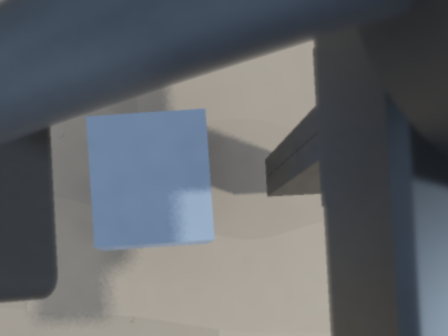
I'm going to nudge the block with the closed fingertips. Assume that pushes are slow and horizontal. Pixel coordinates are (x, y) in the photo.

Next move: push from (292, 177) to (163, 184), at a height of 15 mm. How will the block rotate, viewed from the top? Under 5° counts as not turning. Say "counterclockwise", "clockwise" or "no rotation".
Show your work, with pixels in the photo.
In the photo, it goes mostly left.
The center of mass is at (150, 184).
The push's line passes through the center of mass.
Pushing left, through the center of mass, slides it with almost no turn.
Answer: no rotation
